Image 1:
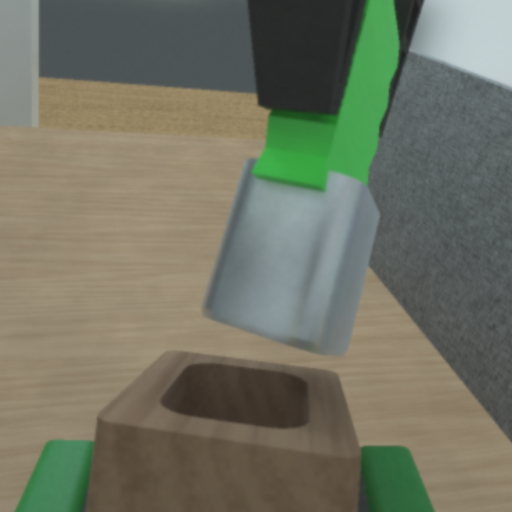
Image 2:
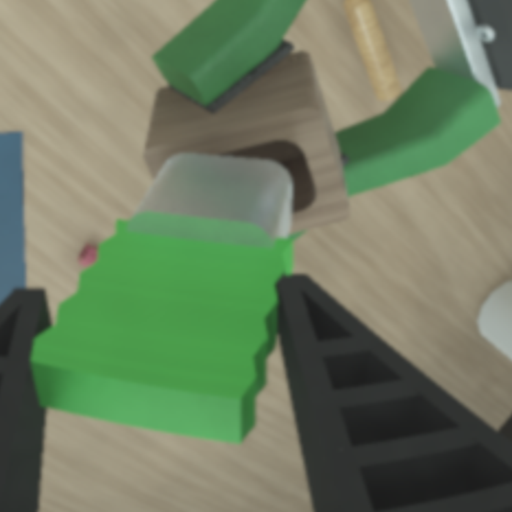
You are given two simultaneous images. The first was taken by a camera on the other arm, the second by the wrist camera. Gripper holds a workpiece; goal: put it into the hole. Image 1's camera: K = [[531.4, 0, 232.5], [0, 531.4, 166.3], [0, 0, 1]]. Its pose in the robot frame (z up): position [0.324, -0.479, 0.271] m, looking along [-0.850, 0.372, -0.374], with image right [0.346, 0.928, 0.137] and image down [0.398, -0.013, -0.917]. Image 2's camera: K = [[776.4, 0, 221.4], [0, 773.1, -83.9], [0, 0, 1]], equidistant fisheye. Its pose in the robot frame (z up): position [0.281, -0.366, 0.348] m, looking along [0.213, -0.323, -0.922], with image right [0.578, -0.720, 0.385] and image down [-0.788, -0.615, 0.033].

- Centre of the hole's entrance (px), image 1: x=240, y=390
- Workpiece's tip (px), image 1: x=276, y=336
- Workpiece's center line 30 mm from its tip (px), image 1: x=326, y=147
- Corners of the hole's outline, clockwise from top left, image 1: x=191, y=360, x=306, y=375, x=311, y=434, x=150, y=410
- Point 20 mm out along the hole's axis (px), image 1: x=253, y=247
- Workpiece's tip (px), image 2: x=228, y=196
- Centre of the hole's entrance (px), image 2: x=249, y=186
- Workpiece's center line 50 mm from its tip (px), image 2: x=150, y=369
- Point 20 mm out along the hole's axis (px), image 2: x=249, y=252
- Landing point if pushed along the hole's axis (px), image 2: x=229, y=174
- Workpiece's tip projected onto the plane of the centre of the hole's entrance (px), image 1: x=271, y=388
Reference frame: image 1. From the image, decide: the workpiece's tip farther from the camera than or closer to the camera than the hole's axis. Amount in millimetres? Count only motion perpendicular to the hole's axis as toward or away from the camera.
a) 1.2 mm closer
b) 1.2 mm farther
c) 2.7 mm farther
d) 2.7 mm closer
c
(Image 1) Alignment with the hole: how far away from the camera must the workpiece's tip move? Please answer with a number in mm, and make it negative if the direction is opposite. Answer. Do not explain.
-2.7
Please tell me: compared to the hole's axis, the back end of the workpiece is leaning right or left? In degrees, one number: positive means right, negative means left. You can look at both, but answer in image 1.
11
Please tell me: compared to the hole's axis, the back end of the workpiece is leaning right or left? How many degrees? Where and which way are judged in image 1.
Right, 11°
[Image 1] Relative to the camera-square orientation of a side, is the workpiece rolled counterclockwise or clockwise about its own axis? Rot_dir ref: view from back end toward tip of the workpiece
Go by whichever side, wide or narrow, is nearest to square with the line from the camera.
Clockwise
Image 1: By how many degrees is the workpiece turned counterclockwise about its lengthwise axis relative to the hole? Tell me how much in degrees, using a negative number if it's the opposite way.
-16
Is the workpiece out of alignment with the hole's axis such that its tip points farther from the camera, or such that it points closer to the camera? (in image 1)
Closer
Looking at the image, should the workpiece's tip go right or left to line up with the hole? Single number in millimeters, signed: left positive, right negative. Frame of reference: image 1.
4.4
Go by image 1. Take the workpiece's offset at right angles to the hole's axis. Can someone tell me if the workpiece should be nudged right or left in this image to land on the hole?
It should be nudged left.
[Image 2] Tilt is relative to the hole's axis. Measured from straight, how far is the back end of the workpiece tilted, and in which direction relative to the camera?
7°, toward the camera
